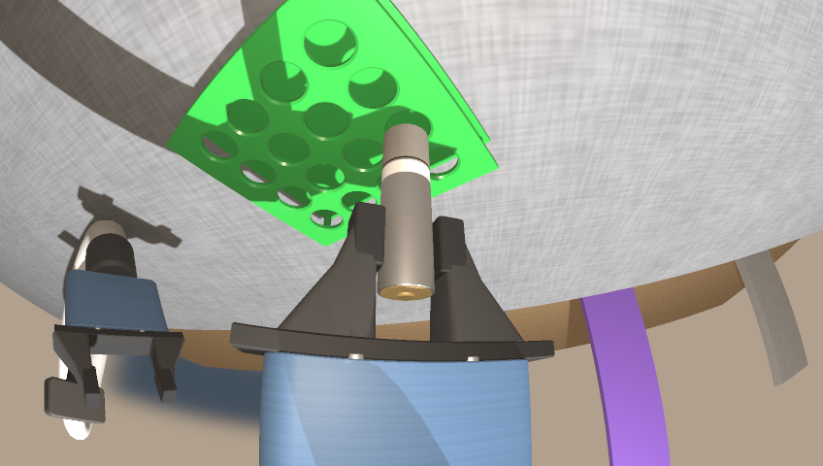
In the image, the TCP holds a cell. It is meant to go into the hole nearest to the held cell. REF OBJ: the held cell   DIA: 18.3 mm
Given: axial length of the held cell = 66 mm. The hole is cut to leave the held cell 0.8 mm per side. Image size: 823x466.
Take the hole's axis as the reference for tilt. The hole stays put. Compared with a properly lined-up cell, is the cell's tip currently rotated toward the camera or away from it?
The tip is rotated 7° toward the camera.
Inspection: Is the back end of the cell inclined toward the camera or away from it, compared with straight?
The back end is inclined 7° away from the camera.
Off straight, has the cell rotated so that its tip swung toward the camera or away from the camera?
Toward the camera
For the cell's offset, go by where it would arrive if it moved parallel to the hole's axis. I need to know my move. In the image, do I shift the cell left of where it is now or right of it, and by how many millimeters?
Right of it, 1.6 mm
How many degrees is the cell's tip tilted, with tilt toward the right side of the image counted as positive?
2°
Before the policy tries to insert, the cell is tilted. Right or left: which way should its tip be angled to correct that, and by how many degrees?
Left, 2 degrees
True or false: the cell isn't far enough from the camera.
True
